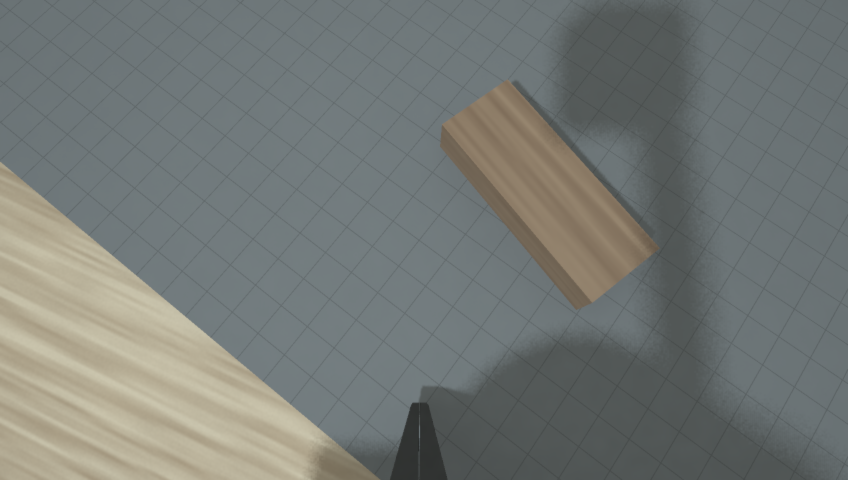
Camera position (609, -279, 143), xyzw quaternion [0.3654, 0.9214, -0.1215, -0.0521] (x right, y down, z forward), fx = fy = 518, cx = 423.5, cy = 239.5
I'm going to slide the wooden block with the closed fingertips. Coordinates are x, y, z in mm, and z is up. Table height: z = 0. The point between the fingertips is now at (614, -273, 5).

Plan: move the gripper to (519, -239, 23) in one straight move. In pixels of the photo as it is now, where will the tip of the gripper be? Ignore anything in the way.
(803, 239)

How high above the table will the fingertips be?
23 mm

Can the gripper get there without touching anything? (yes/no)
yes

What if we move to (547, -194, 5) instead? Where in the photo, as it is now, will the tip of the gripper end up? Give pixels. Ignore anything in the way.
(834, 460)
